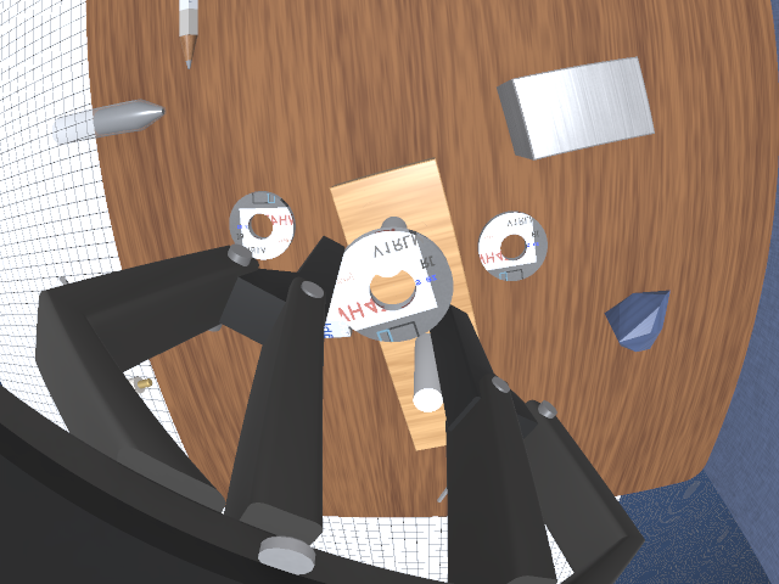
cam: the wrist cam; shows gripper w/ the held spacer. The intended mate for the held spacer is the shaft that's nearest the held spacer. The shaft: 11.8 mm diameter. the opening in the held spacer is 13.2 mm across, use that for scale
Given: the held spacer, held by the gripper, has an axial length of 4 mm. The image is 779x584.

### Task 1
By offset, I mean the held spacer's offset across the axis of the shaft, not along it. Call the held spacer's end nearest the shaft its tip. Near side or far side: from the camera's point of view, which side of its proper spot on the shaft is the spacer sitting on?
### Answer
Near side

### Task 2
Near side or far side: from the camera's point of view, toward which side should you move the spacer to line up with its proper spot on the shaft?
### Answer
Far side

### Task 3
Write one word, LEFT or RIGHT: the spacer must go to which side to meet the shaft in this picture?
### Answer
LEFT

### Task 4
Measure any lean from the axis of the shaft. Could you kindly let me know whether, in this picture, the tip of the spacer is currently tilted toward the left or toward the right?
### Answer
The tip is tilted toward the left.

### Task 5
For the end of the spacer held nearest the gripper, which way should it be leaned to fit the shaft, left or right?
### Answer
left
